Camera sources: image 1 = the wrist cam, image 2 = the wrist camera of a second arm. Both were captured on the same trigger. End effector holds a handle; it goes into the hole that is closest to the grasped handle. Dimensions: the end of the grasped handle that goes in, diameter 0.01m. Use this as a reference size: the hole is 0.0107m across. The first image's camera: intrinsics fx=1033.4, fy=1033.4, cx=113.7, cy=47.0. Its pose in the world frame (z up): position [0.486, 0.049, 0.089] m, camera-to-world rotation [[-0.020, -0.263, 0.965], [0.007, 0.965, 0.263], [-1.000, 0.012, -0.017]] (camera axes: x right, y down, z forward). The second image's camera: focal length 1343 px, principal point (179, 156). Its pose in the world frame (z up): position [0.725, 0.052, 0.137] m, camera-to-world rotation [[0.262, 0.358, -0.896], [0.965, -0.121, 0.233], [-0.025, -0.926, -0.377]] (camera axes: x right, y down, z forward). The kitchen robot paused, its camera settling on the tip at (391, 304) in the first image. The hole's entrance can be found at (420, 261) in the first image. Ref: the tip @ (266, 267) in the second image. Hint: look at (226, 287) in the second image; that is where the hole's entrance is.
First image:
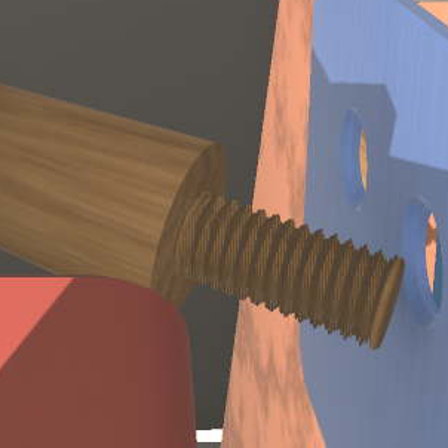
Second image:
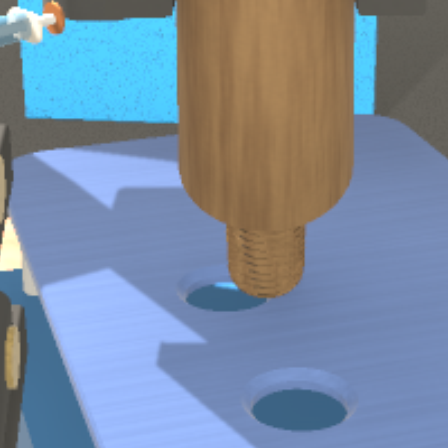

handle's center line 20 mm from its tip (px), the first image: (208, 238)
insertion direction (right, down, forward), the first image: [1.00, -0.01, 0.02]
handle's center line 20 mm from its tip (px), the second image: (265, 171)
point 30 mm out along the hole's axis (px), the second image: (223, 64)
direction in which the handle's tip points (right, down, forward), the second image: [0.05, 0.63, 0.78]
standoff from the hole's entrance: 2.4 mm
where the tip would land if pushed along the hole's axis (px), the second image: (266, 284)
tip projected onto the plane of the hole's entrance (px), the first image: (414, 304)
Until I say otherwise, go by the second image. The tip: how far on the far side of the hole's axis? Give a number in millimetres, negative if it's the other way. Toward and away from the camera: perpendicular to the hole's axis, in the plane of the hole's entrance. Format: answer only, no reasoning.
0.8
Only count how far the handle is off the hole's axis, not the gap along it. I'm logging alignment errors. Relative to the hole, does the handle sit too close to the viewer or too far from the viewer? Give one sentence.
It sits too far from the viewer.
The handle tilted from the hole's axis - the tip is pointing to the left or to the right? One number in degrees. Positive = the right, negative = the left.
0.6
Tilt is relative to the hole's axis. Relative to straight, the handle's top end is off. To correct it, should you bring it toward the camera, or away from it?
away
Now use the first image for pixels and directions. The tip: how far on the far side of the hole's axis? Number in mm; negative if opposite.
3.1
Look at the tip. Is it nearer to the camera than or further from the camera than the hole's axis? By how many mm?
3.1 mm further
